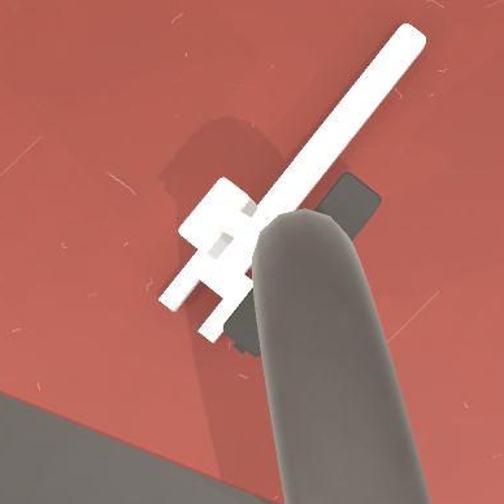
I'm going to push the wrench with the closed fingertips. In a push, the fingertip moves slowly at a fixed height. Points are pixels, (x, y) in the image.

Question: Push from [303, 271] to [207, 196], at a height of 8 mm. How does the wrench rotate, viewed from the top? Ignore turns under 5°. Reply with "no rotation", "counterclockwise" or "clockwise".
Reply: clockwise
